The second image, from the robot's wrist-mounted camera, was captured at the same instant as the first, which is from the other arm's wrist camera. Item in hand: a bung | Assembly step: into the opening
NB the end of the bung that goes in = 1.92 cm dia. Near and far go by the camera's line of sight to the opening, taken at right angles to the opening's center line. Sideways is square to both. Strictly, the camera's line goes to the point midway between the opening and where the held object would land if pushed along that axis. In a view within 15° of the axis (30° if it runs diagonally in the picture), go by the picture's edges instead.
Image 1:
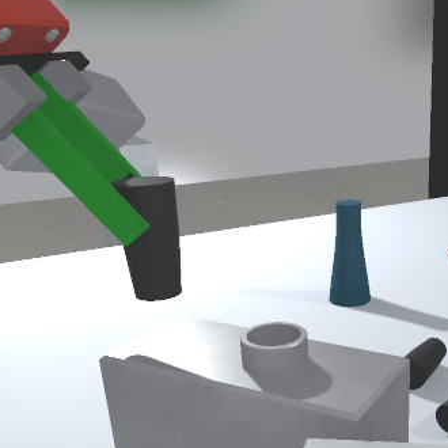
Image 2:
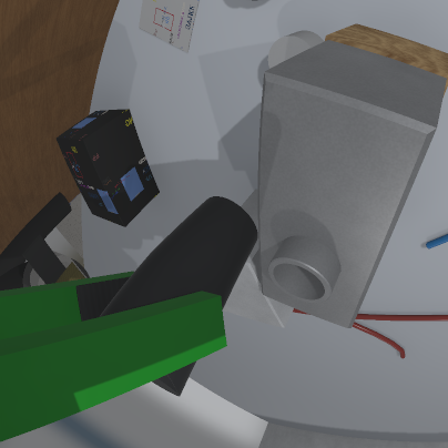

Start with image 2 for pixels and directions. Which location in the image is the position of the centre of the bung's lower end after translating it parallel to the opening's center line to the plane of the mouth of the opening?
(259, 186)

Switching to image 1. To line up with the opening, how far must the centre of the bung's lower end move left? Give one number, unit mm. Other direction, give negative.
-39

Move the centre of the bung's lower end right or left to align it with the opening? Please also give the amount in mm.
39 mm right

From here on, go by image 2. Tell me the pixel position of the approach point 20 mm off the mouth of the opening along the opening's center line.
(275, 330)

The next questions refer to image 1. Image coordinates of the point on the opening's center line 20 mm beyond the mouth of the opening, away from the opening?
(270, 282)

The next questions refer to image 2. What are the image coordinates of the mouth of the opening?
(298, 282)

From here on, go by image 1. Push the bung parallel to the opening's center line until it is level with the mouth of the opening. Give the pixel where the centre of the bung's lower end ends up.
(164, 332)

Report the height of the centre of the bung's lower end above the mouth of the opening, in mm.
15

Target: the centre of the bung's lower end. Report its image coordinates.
(158, 293)

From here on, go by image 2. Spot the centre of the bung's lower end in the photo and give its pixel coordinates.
(229, 223)

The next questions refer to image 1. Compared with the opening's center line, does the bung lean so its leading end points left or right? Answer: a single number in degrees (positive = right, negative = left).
0

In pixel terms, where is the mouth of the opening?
(273, 334)

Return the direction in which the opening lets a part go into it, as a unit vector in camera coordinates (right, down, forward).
[0.01, 0.93, 0.38]

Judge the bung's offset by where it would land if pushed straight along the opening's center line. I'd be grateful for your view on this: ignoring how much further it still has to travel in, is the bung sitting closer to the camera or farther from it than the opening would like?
farther

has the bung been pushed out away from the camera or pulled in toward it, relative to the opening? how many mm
pushed out away from the camera, 12 mm

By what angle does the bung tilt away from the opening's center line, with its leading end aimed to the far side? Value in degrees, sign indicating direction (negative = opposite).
-1

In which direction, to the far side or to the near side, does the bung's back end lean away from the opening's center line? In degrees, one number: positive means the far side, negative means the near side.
+1

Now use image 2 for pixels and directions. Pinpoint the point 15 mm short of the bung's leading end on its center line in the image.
(195, 268)
